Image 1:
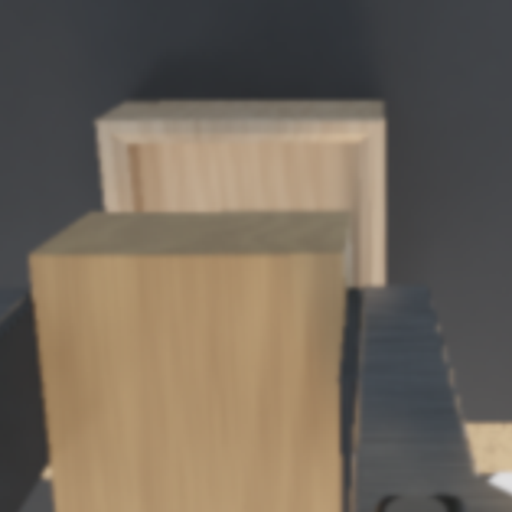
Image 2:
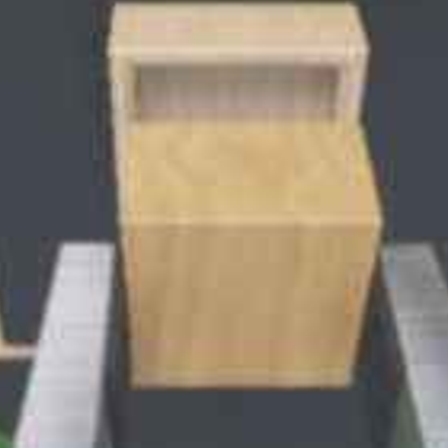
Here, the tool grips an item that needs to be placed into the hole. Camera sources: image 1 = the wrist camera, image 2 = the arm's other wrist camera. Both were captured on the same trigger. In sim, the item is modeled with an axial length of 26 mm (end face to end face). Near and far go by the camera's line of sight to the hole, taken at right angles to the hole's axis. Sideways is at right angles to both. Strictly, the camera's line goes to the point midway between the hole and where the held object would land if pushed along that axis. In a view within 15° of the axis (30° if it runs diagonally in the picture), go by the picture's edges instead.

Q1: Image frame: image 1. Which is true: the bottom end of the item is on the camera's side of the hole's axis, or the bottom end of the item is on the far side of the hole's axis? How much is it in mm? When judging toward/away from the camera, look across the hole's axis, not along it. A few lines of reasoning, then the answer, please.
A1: Image 1: leading end at (227, 333), hole at (247, 256)
Image 2: leading end at (240, 211), hole at (234, 159)
Let g be the gap along the axis, d the offset away from image 1's camera, and s the offset to the right in image 1
s ≈ 1.8 mm
In image 1 it looks 12.2 mm out along the axis: 0.34 g + 0.94 d - 0.01 s = 12.2
In image 2 it looks 9.5 mm out along the axis: 0.55 g - 0.73 d - 0.4 s = 9.5
Solving: g = 24.2 mm, d = 4.2 mm
Answer: far side, 4.2 mm
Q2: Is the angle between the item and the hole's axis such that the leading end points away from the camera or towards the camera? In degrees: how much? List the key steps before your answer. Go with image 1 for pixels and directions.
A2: If it were straight, the item would be seen about 25° from end-on
It's seen about 22° from end-on
Its tail end leans 25 - 22 = 3° towards the camera, so its leading end points away from the camera
Answer: away, 3°
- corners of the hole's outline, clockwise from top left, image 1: (123, 145), (358, 144), (361, 358), (143, 360)
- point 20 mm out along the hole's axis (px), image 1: (230, 296)
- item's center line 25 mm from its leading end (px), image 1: (196, 398)
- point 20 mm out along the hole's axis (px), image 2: (238, 218)
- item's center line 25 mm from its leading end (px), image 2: (246, 309)
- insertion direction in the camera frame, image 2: [0.00, -0.67, 0.74]
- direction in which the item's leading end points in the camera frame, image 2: [0.00, -0.71, 0.70]
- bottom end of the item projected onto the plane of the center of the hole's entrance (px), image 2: (235, 140)
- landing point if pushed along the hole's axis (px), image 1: (248, 280)
